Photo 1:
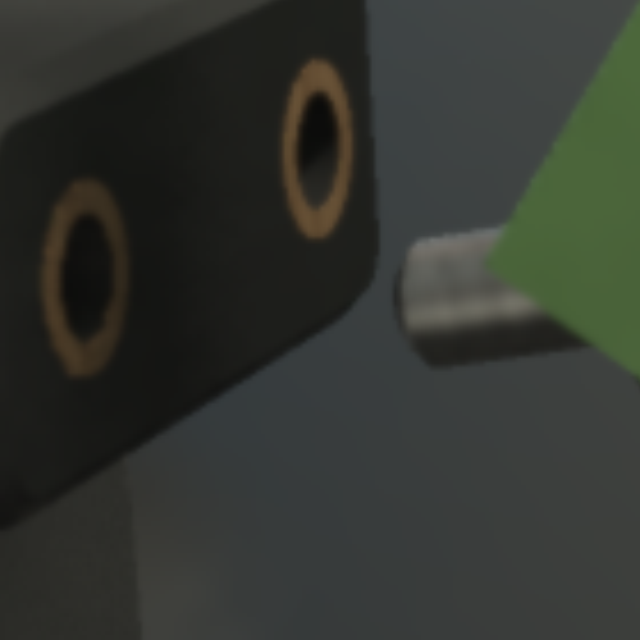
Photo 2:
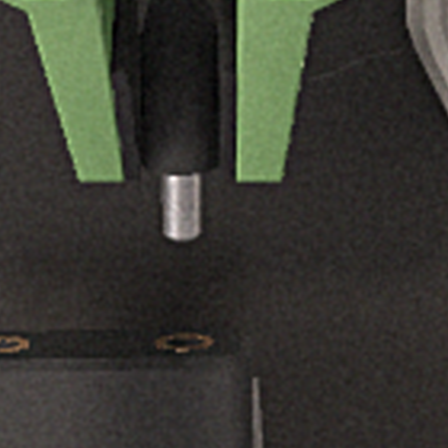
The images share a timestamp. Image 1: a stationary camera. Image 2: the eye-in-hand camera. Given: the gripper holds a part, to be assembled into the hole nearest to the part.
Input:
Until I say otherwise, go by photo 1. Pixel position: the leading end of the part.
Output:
(413, 307)

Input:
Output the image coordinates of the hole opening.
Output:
(86, 278)

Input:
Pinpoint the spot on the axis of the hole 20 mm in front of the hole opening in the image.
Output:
(513, 285)

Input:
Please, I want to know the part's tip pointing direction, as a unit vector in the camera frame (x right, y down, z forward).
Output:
[-0.85, 0.05, 0.52]

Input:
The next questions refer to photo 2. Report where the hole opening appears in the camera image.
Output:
(184, 342)

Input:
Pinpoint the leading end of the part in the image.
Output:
(181, 237)

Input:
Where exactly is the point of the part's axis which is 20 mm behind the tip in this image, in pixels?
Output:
(180, 102)

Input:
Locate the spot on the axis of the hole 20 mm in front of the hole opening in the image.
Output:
(181, 206)

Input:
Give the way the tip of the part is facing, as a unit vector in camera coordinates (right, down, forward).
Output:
[0.00, 0.95, 0.31]

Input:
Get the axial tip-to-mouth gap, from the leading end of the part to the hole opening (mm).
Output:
15.4

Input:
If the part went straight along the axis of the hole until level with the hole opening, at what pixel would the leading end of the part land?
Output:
(184, 340)

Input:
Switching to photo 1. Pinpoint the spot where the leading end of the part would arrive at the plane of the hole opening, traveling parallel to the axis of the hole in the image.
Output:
(88, 300)

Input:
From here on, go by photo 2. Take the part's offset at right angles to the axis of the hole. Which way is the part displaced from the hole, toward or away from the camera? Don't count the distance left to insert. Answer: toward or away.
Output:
away

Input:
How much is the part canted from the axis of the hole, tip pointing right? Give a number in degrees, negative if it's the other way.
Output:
-1

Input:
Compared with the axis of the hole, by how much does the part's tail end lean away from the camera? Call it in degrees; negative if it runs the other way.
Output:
-9

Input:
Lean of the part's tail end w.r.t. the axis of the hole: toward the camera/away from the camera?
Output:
Toward

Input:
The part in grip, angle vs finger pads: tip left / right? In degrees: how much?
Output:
0 degrees
